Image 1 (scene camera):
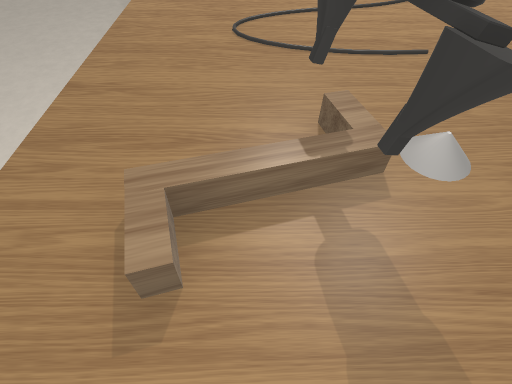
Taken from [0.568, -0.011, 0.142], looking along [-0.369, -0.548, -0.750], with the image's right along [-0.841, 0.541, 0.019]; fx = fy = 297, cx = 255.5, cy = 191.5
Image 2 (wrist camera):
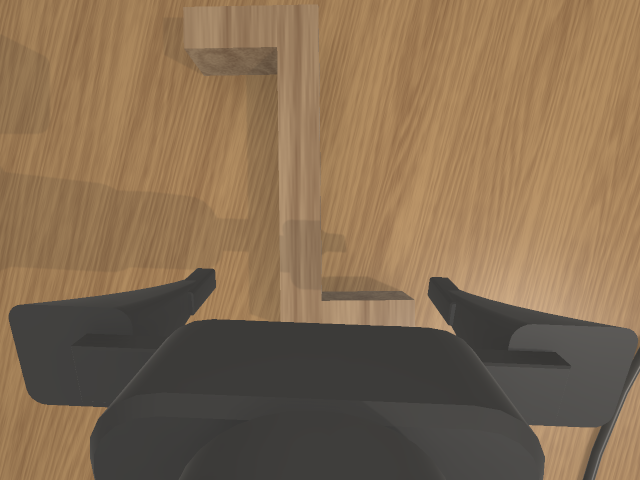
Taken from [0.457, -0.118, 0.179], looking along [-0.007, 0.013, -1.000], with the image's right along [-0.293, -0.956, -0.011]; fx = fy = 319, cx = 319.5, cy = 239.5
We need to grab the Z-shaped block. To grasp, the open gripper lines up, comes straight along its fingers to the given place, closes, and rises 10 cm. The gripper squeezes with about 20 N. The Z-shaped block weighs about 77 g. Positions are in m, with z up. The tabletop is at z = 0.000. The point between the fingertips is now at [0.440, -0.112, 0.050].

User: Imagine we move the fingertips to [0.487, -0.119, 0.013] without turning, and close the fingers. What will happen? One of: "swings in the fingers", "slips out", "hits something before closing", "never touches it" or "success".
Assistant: success

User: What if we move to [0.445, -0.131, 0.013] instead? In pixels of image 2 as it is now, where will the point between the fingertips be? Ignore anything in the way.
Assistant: [354, 252]

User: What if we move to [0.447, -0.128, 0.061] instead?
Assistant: [357, 255]
